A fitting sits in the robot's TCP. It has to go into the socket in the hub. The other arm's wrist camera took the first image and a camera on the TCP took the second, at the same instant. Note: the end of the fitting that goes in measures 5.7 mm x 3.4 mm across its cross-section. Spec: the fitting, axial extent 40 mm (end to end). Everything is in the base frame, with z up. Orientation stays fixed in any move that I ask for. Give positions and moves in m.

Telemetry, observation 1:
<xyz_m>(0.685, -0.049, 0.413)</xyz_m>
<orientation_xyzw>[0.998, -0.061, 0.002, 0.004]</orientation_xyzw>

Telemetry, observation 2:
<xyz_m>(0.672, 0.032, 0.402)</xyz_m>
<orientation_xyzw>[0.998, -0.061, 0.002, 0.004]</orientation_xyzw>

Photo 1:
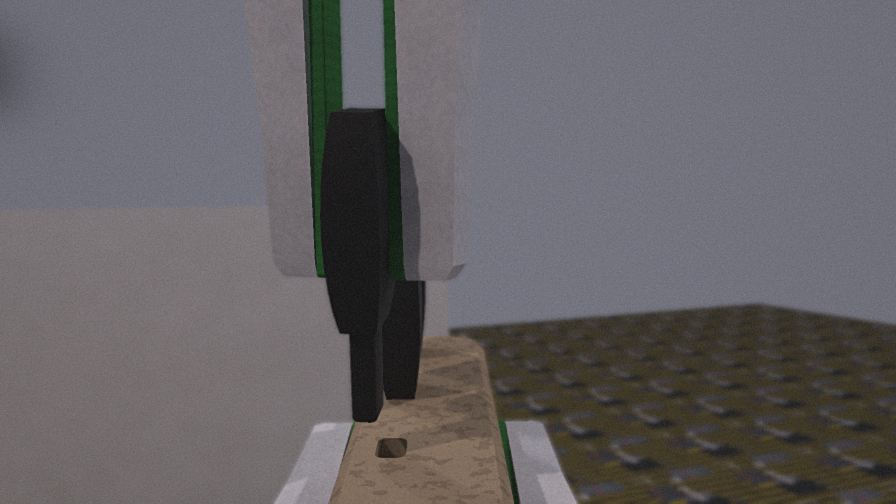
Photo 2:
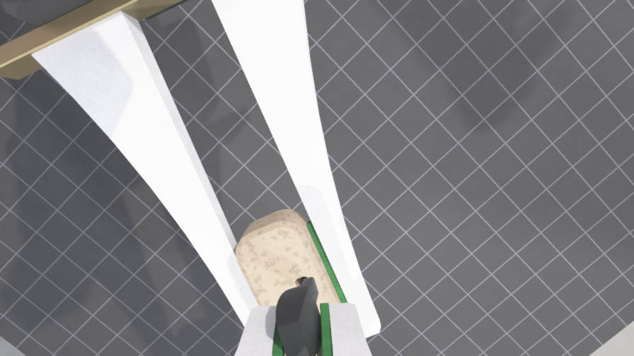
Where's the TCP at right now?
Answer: (0.672, 0.032, 0.402)

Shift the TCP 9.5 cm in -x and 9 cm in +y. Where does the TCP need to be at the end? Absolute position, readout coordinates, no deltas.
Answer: (0.577, 0.122, 0.402)

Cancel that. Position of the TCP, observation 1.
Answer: (0.685, -0.049, 0.413)
